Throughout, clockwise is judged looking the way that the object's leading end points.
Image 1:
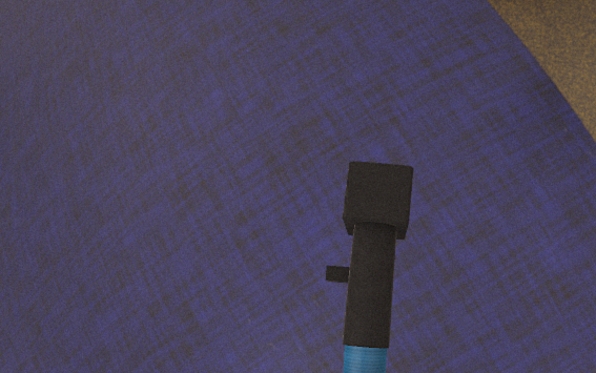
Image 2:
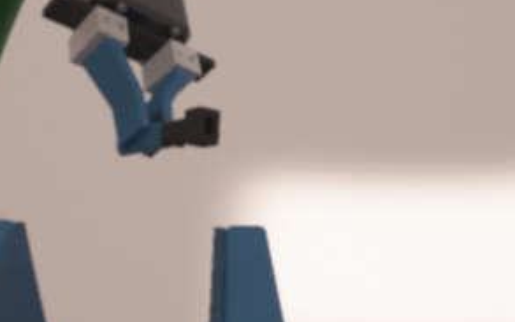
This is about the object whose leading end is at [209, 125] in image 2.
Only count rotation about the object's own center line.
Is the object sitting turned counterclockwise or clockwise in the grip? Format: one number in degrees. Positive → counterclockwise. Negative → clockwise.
-6.6
